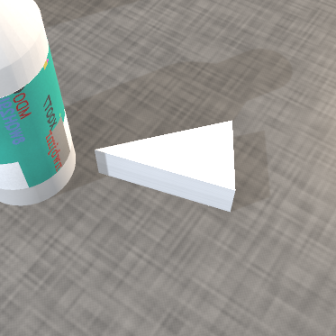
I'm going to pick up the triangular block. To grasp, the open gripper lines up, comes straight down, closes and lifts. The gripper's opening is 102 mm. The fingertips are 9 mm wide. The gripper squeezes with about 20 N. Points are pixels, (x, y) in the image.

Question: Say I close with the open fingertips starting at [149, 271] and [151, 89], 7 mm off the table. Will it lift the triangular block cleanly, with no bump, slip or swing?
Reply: Yes.
